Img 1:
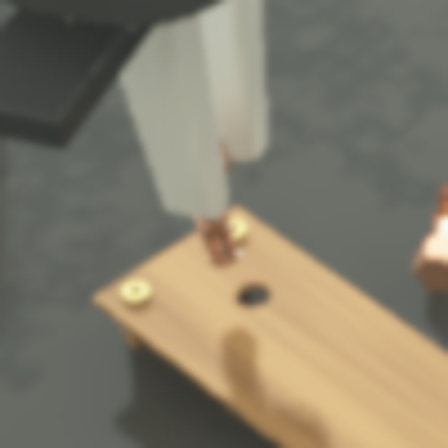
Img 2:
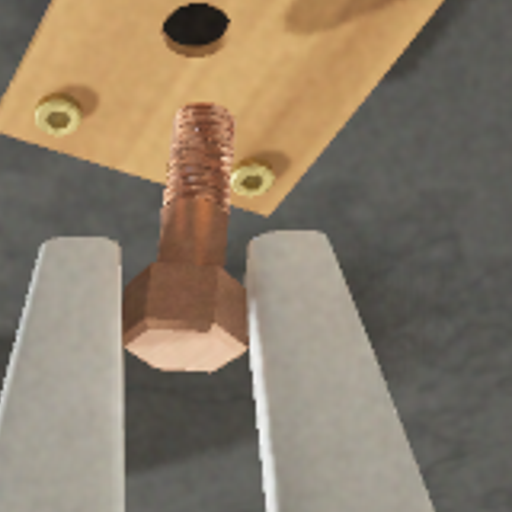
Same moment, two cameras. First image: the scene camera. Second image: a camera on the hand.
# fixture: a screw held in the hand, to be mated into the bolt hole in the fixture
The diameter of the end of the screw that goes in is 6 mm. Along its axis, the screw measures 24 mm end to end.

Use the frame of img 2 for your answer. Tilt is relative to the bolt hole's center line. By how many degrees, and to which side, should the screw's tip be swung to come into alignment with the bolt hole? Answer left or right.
9.1 degrees, left
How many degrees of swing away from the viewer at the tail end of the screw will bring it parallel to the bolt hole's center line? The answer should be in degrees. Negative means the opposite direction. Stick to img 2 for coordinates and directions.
-9.8
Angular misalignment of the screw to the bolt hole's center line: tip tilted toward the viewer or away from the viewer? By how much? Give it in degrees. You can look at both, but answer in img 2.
Toward, 9.8 deg
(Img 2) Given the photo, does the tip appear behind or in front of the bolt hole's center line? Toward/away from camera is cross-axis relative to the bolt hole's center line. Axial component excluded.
Behind
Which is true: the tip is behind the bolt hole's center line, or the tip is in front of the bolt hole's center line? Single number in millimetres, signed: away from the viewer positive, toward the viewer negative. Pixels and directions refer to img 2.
4.5
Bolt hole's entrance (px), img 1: [253, 295]
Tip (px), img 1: [224, 260]
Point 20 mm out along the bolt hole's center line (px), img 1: [240, 213]
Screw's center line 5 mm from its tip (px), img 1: [218, 237]
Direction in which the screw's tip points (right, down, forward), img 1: [0.12, 0.81, 0.57]
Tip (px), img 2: [205, 119]
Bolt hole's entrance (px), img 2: [196, 31]
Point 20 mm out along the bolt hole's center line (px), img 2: [212, 182]
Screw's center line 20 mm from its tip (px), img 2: [185, 312]
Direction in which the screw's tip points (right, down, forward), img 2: [0.12, -0.81, 0.58]
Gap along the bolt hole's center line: 7.7 mm
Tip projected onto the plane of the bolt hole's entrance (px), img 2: [199, 66]
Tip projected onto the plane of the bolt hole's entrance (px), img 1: [229, 291]
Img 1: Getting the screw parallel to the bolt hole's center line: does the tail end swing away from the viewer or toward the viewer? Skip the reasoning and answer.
Toward
